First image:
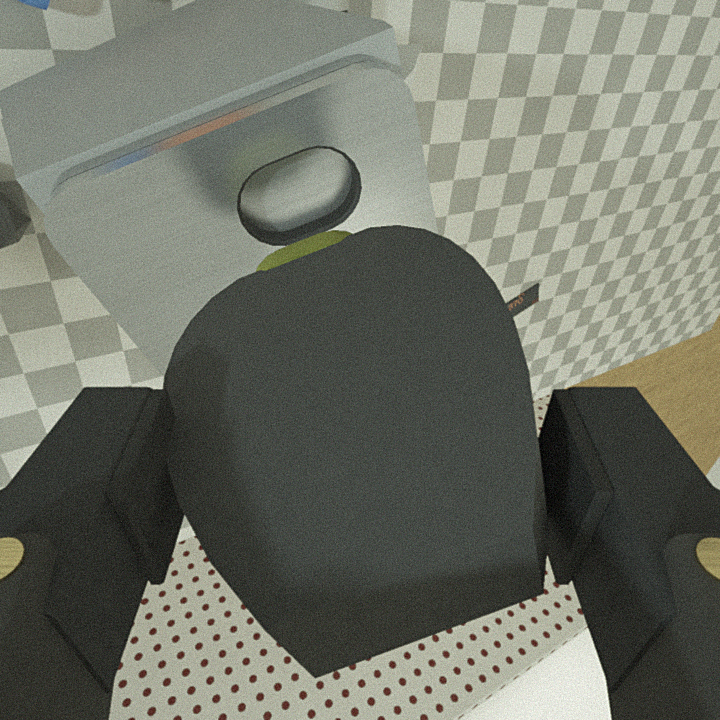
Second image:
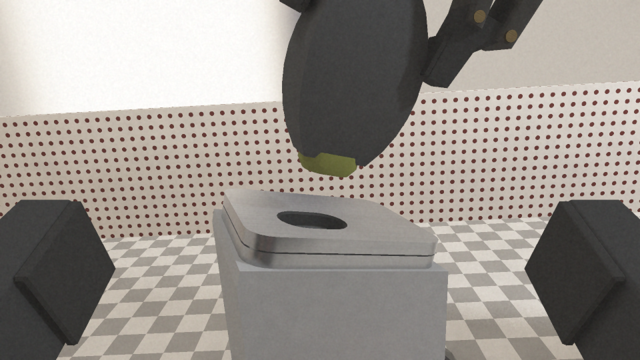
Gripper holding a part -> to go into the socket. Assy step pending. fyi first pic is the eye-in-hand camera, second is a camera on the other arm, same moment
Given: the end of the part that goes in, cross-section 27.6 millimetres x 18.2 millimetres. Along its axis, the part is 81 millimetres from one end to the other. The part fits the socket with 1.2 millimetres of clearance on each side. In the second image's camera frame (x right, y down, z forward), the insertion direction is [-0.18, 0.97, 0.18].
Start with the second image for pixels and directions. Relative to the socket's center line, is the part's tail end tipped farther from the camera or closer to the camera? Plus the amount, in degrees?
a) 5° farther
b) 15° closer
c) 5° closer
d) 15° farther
c
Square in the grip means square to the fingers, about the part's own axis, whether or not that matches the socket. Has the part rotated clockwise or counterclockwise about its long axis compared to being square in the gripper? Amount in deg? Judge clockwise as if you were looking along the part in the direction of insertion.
Counterclockwise, 17°
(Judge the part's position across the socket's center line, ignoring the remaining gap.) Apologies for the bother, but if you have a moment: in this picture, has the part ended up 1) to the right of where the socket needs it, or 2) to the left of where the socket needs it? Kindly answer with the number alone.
1
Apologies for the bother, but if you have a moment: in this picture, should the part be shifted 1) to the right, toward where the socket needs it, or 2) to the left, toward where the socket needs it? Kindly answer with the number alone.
2
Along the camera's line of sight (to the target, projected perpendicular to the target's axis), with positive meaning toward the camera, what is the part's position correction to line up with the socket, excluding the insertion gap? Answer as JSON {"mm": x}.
{"mm": 6}
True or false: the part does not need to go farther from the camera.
True
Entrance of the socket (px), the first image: (300, 198)
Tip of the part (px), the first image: (311, 268)
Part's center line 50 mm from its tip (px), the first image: (356, 418)
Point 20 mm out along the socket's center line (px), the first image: (318, 239)
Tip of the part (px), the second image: (325, 170)
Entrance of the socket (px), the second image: (312, 219)
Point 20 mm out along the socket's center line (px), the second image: (320, 175)
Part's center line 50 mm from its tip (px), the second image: (357, 56)
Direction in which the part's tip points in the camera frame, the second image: [-0.26, 0.93, 0.26]
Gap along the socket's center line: 22 mm
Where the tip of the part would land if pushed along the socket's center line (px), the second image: (316, 216)
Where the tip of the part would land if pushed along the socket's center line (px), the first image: (293, 222)
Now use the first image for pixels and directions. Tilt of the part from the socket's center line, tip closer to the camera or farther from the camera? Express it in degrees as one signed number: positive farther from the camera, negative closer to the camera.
+7
